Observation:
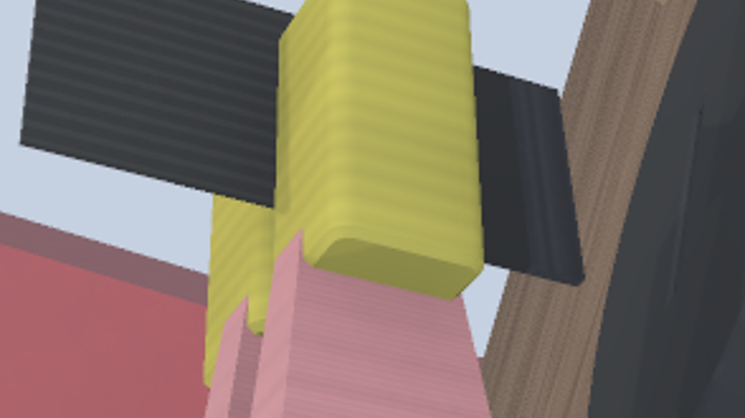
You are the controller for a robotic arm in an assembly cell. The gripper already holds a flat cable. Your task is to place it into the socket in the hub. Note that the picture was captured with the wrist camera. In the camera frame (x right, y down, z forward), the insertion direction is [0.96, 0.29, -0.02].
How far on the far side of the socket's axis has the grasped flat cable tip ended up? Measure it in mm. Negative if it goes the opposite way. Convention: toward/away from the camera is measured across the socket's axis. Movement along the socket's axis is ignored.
-3.5
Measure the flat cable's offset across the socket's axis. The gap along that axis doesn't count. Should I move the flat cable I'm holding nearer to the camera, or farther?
I should move it farther.
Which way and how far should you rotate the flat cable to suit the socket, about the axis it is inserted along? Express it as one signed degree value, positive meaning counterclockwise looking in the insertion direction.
-4°
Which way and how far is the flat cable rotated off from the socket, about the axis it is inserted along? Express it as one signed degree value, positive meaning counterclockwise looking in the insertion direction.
+4°
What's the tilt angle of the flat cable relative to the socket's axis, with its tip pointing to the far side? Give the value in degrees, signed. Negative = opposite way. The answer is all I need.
21
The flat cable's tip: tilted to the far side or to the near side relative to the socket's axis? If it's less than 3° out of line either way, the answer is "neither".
far side
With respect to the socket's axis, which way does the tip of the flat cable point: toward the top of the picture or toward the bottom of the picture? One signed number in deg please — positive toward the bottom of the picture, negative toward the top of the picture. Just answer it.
-1
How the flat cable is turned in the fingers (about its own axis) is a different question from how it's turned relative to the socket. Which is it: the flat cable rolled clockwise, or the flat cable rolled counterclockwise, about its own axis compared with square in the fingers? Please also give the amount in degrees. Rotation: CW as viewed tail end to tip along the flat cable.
counterclockwise, 4°
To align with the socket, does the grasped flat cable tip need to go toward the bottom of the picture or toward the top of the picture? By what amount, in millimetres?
up, 1.7 mm
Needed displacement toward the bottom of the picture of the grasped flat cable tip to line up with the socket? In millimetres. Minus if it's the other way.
-1.7
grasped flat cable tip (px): (567, 184)
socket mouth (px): (686, 194)
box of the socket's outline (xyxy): [667, 93, 704, 302]
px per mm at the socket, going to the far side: 2.7
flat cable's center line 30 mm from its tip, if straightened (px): (143, 56)
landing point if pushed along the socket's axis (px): (688, 220)
